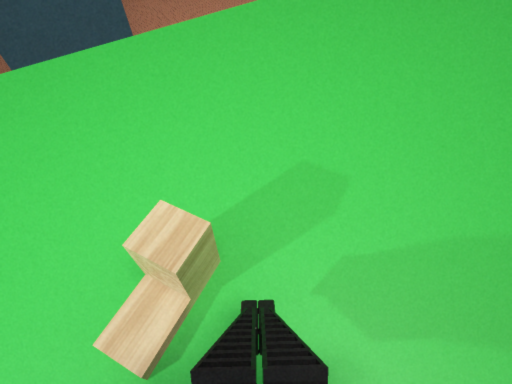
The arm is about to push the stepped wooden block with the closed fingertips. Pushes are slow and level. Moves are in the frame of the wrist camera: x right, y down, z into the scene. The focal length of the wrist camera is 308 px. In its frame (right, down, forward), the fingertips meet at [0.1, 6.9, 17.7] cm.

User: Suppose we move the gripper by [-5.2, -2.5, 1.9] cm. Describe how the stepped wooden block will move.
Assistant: It slides, and turns counterclockwise by about 15° (seen from above).

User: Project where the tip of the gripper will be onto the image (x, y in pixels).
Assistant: [175, 261]

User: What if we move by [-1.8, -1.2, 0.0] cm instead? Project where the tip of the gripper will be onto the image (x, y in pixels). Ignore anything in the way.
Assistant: [226, 290]
